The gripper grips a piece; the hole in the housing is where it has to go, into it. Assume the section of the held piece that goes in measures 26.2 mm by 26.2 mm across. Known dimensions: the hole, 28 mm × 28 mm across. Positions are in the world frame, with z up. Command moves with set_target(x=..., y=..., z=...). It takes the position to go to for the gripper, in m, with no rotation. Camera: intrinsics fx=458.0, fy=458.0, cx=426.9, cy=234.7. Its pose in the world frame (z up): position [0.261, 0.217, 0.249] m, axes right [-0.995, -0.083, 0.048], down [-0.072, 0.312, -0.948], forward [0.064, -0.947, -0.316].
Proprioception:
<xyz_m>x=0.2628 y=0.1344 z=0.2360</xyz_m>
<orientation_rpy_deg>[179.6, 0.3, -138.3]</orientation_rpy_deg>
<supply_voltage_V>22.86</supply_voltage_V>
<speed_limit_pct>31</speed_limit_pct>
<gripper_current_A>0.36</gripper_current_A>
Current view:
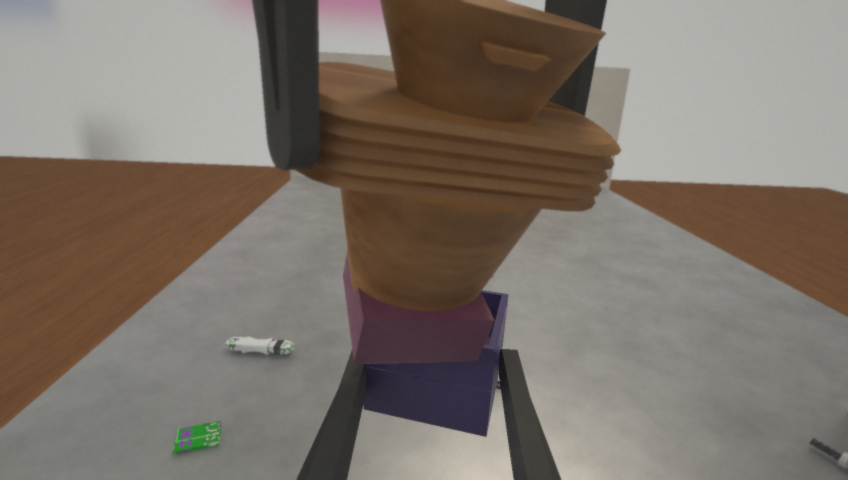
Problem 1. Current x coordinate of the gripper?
0.2628 m

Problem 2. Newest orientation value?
[179.6, 0.3, -138.3]

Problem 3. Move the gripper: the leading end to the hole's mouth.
set_target(x=0.2548, y=0.1176, z=0.2307)
